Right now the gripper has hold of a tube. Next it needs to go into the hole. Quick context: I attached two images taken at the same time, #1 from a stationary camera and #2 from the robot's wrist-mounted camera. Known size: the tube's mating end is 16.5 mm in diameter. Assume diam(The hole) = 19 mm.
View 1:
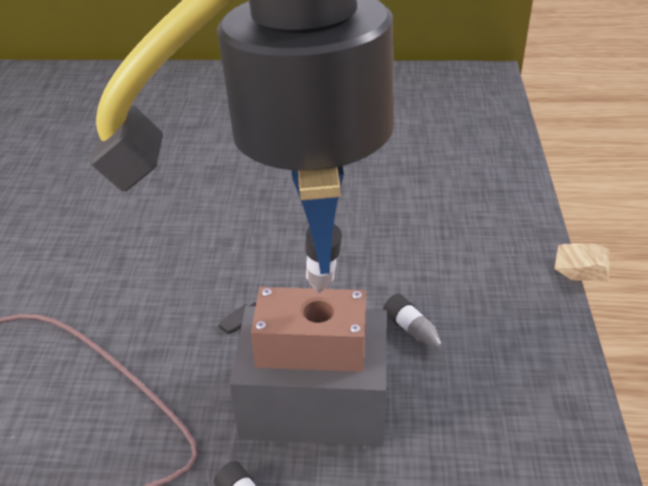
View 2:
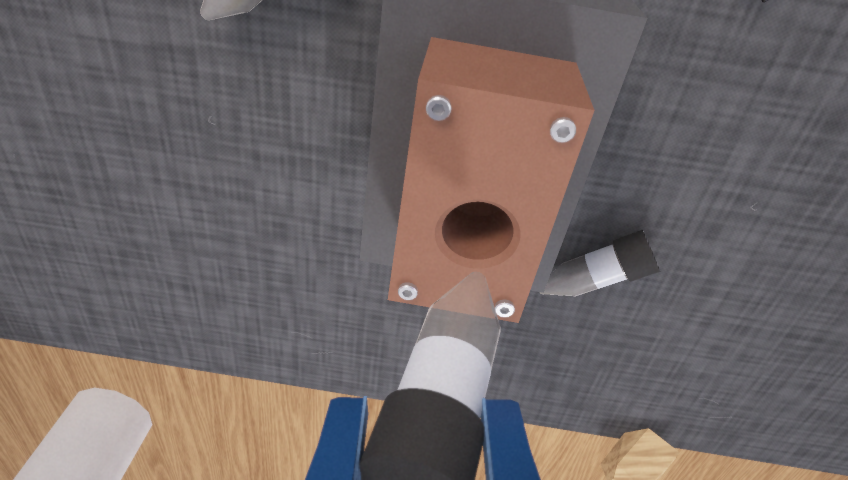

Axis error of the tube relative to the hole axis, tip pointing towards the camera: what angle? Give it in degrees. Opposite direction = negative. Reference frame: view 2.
4
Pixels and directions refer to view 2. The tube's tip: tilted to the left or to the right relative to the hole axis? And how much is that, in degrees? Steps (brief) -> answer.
Tip at (477, 278)
50 mm back along its center line: (416, 474)
If it were straight, that would be at (470, 474)
The difference has a component of 54.9 px to the left
At about 5.9 px/mm, that's 54.9 / 5.9 = 9.3 mm
Its back end leans asin(9.3 / 50) = 11° that way, so its tip points to the right
So: Right, 11°
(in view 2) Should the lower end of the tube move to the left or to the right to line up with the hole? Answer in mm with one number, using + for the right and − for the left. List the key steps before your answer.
Tip at (477, 278), hole at (477, 235)
Gap along the axis ≈ 16.2 mm
Pushed straight in, it lands at (478, 238)
Its miss has a component of 1.6 px to the right
Scale that way ≈ 3.8 px/mm
Offset = 1.6 / 3.8 = 0.4 mm
So: -0.4
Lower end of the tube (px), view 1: (318, 290)
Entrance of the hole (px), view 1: (318, 309)
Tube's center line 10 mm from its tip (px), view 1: (319, 280)
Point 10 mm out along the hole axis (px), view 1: (317, 298)
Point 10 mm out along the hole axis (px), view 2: (476, 259)
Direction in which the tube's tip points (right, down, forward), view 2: [0.28, -0.63, 0.73]
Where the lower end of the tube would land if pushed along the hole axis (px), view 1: (319, 309)
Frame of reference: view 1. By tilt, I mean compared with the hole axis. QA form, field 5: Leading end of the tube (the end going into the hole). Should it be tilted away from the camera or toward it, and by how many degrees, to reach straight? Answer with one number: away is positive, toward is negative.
-10°
